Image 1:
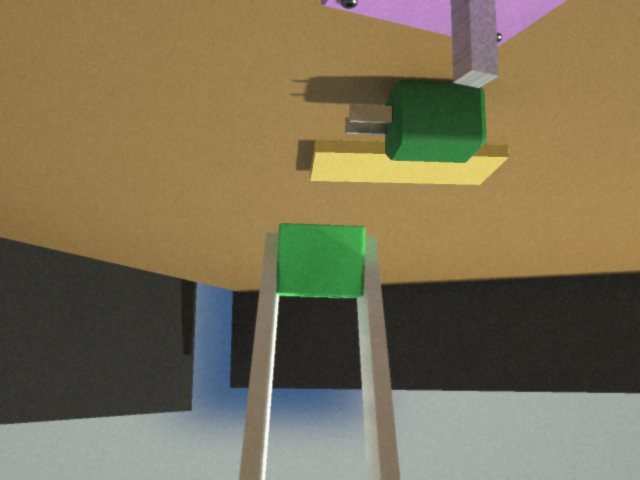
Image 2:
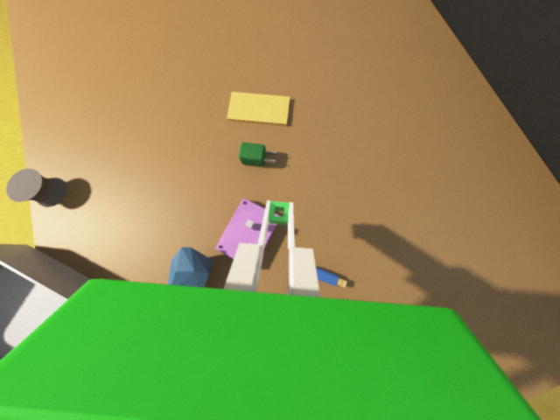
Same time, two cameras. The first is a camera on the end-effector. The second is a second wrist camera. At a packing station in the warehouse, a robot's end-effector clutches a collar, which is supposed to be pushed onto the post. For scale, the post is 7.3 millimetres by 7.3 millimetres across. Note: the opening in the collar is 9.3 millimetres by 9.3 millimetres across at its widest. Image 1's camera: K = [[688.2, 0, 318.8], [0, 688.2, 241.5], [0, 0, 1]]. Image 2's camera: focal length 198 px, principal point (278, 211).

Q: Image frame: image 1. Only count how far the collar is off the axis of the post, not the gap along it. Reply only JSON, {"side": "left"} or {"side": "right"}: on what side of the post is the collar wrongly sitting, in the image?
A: {"side": "left"}

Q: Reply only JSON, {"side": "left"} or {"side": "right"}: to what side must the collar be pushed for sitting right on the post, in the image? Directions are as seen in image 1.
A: {"side": "right"}

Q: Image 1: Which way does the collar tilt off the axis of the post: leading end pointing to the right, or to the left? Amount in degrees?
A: right, 2°

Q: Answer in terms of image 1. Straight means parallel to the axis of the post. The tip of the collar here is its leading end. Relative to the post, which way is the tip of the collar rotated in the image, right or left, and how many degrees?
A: Right, 2 degrees

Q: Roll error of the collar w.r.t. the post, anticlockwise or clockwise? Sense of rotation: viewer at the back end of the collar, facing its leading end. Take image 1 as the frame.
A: anticlockwise

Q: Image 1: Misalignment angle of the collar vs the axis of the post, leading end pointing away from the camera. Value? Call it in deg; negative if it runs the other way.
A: -5

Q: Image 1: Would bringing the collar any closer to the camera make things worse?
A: No

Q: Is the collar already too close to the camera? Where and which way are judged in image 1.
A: No
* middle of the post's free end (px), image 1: (475, 79)
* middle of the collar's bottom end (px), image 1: (321, 229)
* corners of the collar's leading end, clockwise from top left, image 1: (278, 222), (365, 225), (358, 236), (281, 233)
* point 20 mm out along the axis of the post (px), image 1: (479, 162)
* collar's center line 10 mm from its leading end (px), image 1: (319, 273)
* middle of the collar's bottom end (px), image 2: (278, 215)
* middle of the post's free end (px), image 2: (249, 223)
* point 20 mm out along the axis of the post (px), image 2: (246, 221)
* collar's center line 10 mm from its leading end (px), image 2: (279, 212)
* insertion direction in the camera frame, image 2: [0.02, 0.20, 0.98]
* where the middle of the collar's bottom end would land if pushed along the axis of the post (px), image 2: (279, 220)
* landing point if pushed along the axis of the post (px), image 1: (321, 87)
